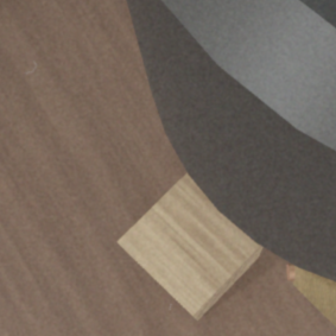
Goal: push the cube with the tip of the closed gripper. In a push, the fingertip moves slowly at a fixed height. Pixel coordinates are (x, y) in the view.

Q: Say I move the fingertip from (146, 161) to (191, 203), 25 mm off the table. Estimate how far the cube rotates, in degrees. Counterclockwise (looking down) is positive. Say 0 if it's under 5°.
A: -22
